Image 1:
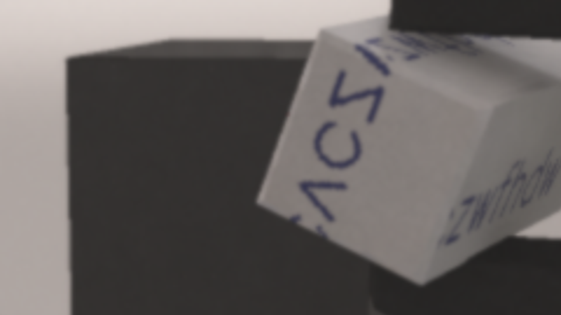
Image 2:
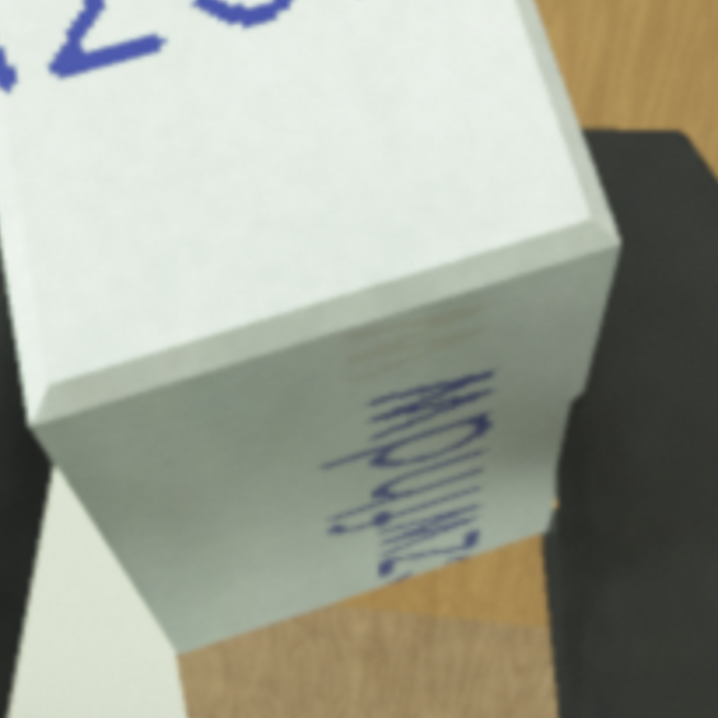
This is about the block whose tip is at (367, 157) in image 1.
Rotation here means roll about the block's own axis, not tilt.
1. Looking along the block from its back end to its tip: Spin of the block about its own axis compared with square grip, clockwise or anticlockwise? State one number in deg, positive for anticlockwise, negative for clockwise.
17

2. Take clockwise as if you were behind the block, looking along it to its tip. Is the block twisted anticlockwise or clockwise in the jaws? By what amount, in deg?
17 degrees anticlockwise

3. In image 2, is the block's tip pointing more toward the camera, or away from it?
Away

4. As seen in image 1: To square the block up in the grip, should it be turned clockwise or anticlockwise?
Anticlockwise

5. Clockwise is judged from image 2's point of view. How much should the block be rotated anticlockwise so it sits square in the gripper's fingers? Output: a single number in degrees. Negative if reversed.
-17
